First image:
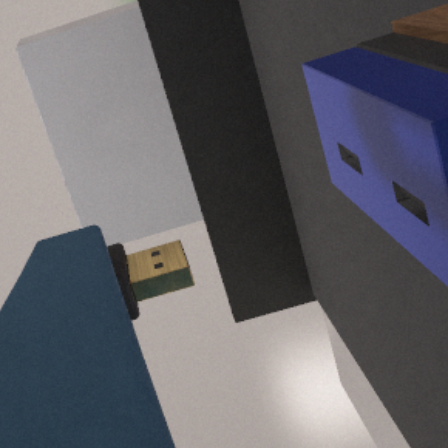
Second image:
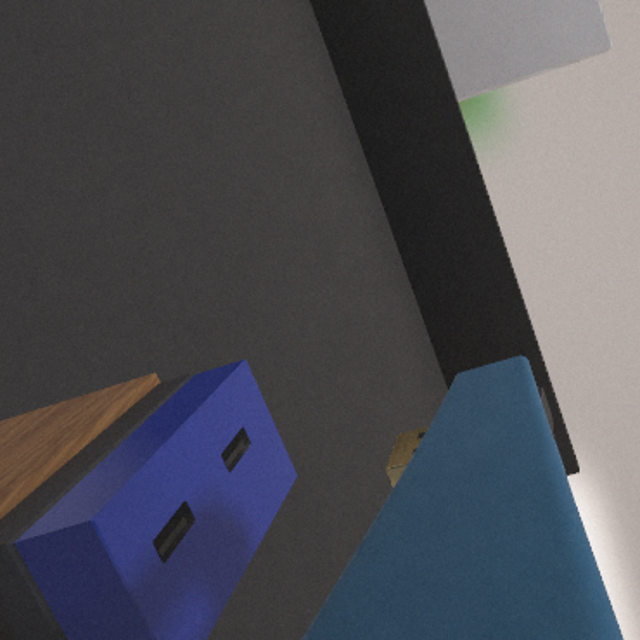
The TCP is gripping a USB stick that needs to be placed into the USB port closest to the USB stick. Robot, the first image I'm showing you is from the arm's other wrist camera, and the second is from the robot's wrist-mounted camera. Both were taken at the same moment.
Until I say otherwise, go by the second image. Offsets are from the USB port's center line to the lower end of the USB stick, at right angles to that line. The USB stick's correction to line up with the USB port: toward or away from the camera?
Toward
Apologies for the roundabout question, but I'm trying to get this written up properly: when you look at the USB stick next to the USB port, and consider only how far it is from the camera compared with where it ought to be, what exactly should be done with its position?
Move it closer to the camera
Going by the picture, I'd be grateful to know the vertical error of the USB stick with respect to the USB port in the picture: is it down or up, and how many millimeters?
Up, 1 mm
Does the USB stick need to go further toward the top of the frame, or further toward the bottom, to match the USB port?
Further toward the bottom
